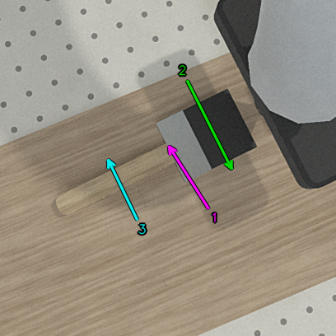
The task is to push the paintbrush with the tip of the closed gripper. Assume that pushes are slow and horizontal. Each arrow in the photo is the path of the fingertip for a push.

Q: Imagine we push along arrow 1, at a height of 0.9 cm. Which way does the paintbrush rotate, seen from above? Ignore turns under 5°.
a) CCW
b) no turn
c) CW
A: b
